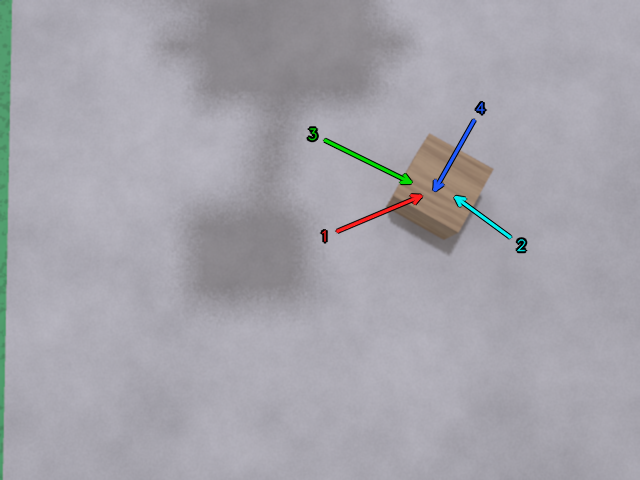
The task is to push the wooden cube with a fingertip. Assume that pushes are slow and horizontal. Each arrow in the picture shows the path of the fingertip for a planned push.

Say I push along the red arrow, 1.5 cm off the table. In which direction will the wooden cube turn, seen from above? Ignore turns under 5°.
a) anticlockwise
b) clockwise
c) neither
b

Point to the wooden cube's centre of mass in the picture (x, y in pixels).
(436, 189)
